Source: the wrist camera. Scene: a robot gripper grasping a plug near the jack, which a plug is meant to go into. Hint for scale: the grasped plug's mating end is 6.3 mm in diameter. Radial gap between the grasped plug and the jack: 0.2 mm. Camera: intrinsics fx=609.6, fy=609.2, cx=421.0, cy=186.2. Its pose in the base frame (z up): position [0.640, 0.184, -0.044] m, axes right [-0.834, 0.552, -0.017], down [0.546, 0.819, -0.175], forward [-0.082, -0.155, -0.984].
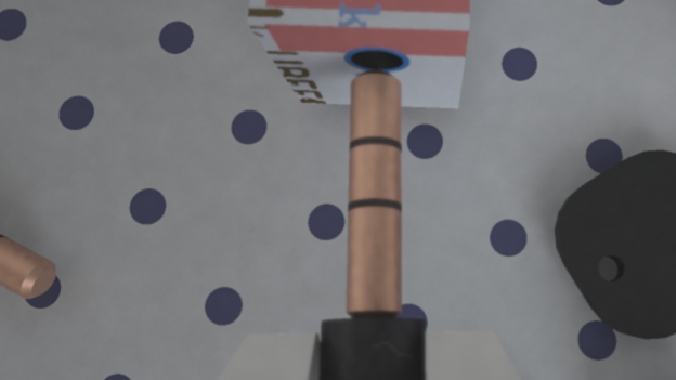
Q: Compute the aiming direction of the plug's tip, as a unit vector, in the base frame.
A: [-0.54, -0.84, -0.09]

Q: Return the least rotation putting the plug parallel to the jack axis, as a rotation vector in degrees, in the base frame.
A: [-4, 3, -3]

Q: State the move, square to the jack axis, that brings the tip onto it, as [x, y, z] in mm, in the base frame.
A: [0.0, 0.0, -0.1]

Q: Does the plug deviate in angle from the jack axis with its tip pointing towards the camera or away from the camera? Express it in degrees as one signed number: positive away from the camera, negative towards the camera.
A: 6

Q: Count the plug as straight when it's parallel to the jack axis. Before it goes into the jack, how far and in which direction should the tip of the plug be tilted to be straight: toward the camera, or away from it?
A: 6° toward the camera

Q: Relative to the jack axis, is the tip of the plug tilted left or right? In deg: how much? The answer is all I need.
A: Left, 3°

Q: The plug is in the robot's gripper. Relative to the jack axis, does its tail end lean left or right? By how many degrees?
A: Right, 3°
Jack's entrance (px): (377, 60)
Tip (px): (376, 77)
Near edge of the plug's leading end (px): (376, 69)
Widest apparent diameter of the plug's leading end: 35 px
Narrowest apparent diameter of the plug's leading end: 15 px
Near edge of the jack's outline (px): (377, 49)
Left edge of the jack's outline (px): (350, 58)
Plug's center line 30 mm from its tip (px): (374, 320)
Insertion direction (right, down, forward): [0.04, -0.98, 0.17]
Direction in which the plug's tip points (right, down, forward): [-0.01, -0.96, 0.27]
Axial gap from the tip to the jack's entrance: 2.4 mm
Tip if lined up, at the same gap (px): (376, 78)
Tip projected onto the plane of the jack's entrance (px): (377, 59)
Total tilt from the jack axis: 6°
